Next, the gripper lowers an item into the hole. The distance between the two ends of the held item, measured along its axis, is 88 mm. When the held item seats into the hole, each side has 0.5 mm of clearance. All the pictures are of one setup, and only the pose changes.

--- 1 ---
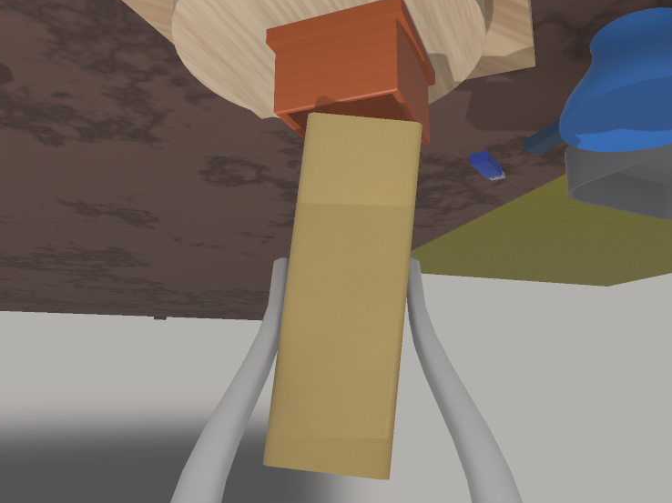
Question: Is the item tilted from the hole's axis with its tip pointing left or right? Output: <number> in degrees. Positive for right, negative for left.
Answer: 6

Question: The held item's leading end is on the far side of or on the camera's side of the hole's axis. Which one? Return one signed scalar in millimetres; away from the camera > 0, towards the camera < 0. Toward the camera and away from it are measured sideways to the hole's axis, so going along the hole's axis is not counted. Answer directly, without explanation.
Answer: -6

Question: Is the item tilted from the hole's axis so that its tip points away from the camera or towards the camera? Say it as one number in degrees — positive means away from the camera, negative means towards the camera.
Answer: -2

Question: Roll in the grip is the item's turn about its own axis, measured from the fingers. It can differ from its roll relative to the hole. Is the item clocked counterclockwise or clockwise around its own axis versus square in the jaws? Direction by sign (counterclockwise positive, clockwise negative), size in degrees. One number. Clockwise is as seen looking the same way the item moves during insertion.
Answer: 1
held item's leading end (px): x=364, y=139

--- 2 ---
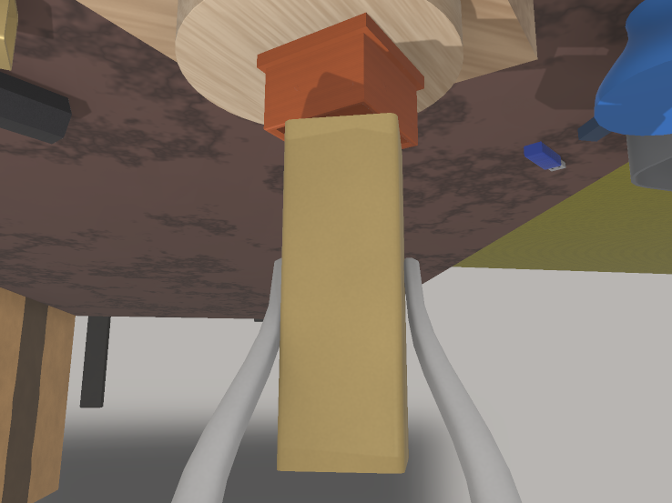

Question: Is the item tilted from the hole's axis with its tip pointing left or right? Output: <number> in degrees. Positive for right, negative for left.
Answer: 0

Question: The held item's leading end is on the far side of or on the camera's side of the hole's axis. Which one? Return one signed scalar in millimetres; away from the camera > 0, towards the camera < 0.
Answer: -17

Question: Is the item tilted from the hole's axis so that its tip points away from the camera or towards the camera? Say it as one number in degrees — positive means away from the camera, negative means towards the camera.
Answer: 0

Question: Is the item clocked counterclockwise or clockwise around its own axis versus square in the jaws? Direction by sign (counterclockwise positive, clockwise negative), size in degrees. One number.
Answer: 8
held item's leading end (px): x=347, y=140

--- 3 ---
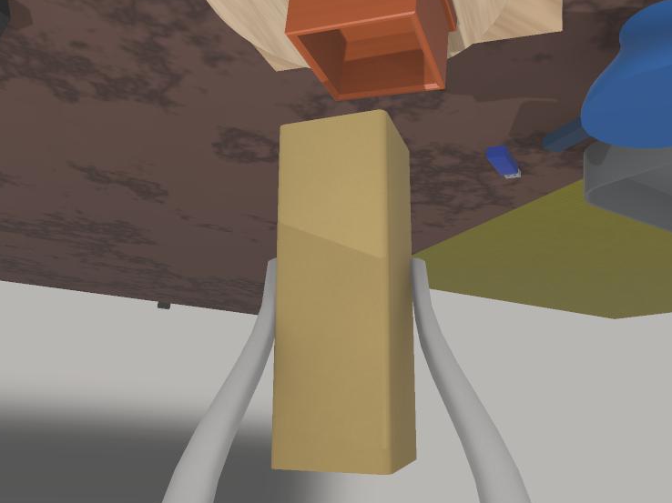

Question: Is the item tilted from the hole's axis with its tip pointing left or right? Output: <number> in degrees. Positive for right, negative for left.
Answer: -5

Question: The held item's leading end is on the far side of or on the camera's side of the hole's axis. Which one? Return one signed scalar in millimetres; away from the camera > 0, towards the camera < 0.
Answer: 7

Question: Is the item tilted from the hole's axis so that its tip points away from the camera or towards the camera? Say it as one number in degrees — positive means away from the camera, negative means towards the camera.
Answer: -1

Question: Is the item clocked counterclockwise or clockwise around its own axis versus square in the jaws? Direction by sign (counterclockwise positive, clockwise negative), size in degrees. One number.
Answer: 19
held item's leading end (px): x=347, y=140

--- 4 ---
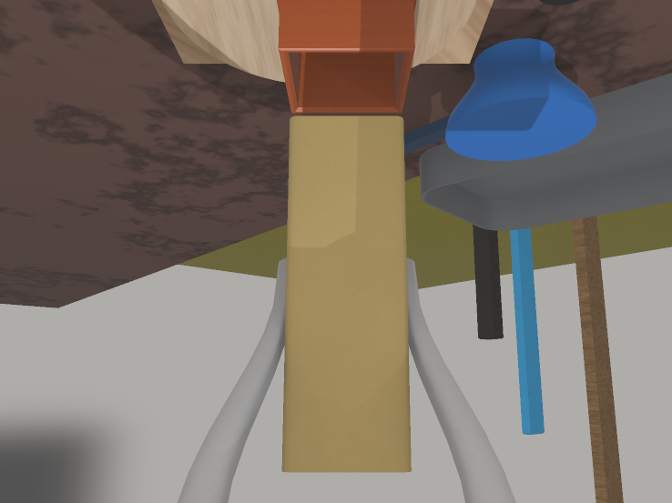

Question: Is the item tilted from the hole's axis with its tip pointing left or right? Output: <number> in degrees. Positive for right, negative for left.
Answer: 0

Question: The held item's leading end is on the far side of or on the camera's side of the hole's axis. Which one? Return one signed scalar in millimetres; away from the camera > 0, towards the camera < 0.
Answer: 0

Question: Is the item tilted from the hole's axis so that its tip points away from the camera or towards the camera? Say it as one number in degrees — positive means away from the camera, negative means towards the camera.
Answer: 0

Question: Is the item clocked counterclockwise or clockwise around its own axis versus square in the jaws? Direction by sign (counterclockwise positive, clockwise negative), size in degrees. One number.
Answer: 0
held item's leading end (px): x=346, y=140

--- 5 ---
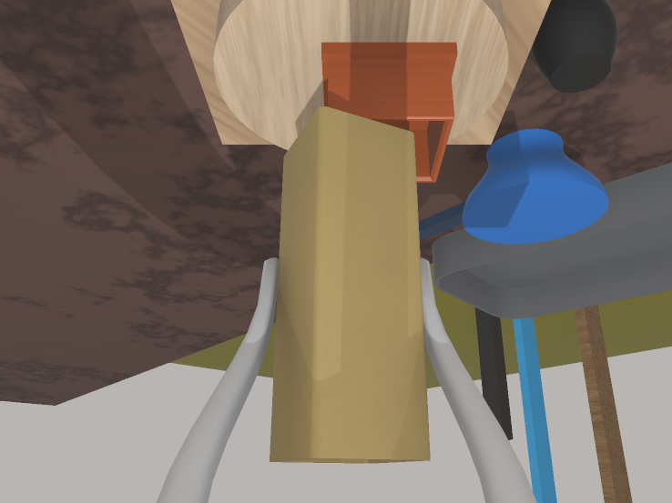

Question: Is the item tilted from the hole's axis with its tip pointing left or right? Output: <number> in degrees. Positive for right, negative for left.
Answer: 0

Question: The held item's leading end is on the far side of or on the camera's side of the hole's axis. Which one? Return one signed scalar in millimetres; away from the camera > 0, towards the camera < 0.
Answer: -8

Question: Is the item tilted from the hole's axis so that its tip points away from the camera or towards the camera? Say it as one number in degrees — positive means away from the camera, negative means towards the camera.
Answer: -1

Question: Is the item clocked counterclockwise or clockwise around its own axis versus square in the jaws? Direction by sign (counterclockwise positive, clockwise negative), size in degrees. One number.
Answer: -26
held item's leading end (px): x=346, y=146

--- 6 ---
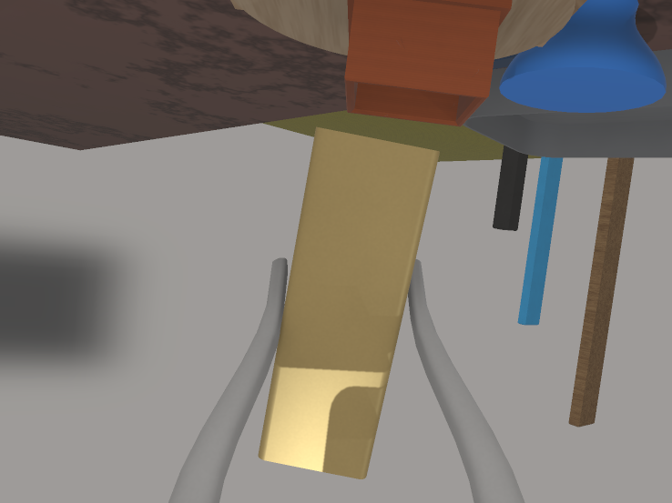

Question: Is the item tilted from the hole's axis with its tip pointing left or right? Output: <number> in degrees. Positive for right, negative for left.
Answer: 4

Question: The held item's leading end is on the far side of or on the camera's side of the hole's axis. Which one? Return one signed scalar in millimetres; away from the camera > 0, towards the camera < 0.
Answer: -11

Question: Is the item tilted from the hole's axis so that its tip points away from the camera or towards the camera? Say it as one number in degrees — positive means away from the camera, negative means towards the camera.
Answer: -10

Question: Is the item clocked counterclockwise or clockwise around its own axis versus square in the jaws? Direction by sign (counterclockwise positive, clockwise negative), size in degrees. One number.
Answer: 3
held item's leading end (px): x=377, y=139

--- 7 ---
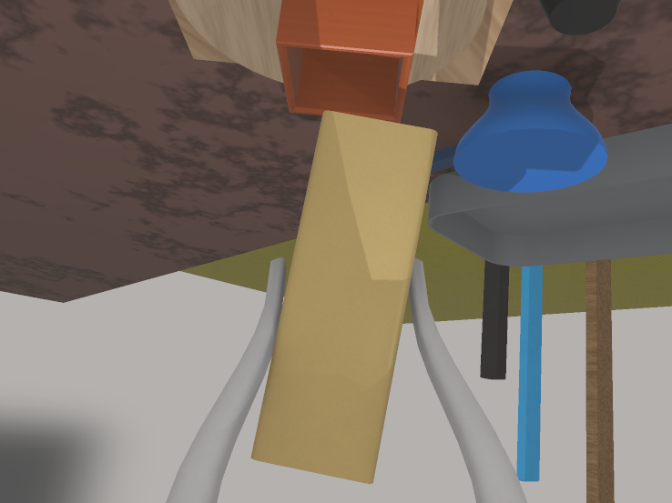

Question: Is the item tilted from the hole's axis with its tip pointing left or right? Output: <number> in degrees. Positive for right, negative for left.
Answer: 5

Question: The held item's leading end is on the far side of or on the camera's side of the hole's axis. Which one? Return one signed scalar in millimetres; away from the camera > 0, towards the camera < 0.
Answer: -1

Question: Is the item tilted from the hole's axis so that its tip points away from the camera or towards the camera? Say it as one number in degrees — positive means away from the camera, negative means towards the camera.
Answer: -8

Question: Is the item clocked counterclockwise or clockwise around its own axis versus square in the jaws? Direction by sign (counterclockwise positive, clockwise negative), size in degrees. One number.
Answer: 1
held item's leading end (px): x=378, y=139
